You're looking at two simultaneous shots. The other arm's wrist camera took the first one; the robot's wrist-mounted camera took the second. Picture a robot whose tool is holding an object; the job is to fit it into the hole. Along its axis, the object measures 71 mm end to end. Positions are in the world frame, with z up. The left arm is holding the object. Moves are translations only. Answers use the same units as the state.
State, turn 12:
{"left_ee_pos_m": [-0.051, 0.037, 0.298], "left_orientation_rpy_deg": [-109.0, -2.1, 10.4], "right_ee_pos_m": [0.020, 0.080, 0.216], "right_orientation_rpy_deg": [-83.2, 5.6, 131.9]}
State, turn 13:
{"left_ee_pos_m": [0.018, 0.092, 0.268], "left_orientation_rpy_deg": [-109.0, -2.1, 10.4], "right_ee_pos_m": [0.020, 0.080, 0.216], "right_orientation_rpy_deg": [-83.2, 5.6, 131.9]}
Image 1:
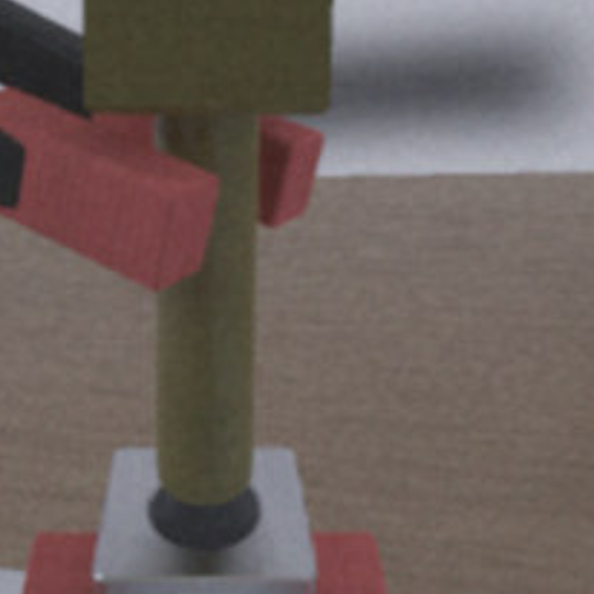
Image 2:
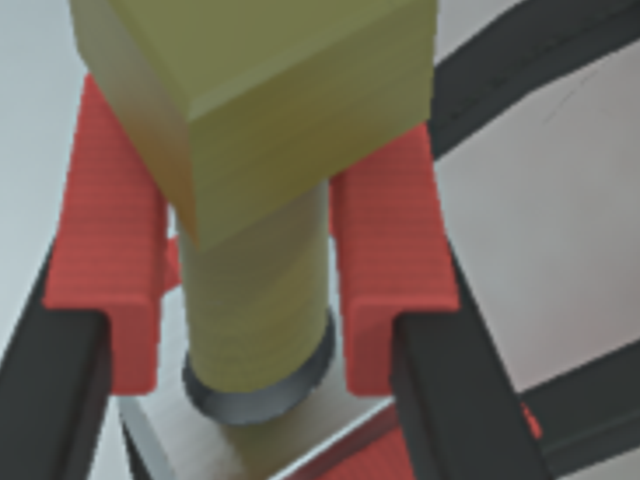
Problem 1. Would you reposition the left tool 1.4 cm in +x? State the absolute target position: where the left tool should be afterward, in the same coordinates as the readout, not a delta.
[0.032, 0.092, 0.268]
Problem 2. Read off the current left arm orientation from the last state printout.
[-109.0, -2.1, 10.4]
